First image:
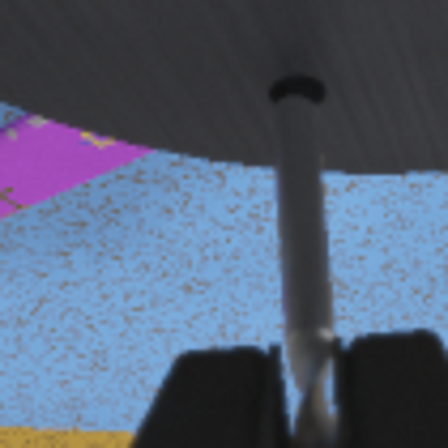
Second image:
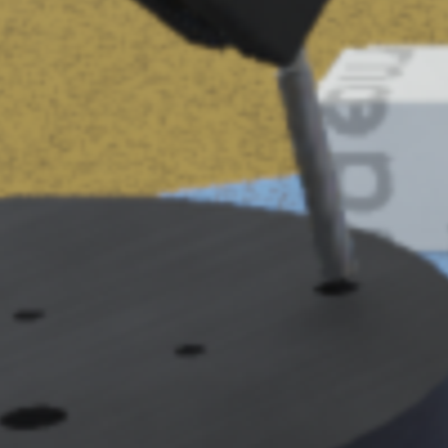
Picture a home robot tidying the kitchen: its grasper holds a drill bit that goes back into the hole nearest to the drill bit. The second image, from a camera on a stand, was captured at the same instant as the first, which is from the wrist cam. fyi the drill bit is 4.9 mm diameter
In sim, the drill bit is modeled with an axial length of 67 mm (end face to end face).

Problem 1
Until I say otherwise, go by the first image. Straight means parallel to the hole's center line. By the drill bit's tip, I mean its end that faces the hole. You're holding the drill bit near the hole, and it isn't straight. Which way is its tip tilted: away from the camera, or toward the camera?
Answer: away

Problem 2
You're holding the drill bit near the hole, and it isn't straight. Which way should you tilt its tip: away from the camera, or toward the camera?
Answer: toward

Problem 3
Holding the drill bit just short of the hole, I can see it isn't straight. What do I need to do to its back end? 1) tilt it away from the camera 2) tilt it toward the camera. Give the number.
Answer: 1
